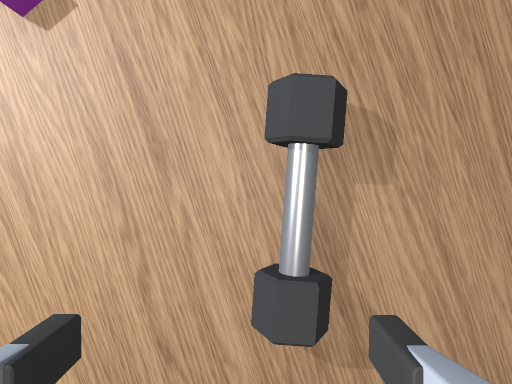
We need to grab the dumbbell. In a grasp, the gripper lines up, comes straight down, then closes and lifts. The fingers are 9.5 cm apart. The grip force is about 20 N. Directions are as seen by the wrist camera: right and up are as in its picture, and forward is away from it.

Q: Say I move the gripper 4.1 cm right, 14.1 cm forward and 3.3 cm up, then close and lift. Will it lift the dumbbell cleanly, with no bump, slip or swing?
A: No

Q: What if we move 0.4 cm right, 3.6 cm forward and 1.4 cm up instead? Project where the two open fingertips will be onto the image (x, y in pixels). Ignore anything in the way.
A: (133, 268) and (349, 269)

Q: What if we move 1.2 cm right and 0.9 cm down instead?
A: (117, 364) and (404, 365)

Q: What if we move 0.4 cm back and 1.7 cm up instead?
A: (74, 289) and (371, 290)

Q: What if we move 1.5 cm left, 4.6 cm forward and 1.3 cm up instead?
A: (99, 265) and (302, 266)

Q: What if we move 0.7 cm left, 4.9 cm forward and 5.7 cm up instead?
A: (121, 172) and (320, 173)
